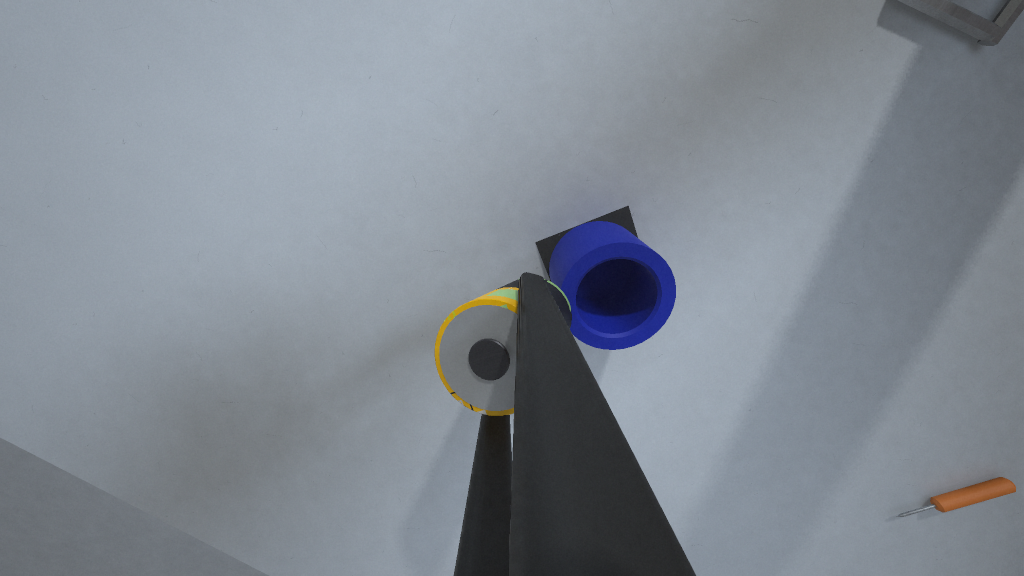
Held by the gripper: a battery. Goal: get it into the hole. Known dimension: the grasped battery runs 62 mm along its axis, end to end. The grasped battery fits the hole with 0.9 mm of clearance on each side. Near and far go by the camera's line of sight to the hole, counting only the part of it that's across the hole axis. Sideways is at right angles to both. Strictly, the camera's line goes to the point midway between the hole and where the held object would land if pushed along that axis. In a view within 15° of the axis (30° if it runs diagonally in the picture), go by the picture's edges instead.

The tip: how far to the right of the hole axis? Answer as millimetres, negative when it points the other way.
-36
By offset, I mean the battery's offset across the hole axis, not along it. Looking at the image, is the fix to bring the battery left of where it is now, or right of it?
The fix is to bring it right.
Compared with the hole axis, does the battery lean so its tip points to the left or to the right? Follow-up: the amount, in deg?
right, 8°
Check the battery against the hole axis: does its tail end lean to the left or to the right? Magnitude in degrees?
left, 8°
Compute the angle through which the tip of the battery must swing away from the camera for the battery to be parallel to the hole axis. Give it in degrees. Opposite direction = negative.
-18
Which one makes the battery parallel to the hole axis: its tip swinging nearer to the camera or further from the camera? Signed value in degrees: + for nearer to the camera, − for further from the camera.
18
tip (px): (532,315)
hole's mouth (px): (617,299)
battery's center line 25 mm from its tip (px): (519,329)
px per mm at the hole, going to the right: 2.4
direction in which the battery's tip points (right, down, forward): [0.26, -0.13, 0.96]
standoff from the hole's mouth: 5 mm
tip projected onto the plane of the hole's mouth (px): (531,310)
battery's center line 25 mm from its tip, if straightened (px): (536,344)
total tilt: 20°
